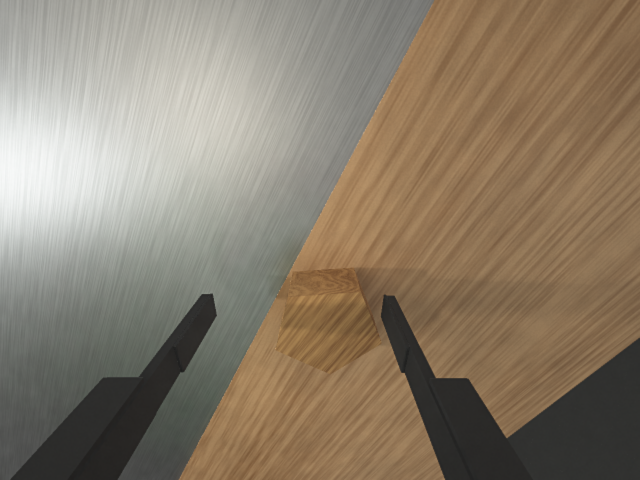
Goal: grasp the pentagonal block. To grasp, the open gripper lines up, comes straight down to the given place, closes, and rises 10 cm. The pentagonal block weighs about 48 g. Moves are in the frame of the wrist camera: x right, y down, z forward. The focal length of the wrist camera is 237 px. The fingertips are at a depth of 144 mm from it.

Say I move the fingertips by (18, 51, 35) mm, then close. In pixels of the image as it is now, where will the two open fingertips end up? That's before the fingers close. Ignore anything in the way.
(259, 360) and (393, 360)

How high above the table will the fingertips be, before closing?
8 mm

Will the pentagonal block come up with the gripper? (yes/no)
no
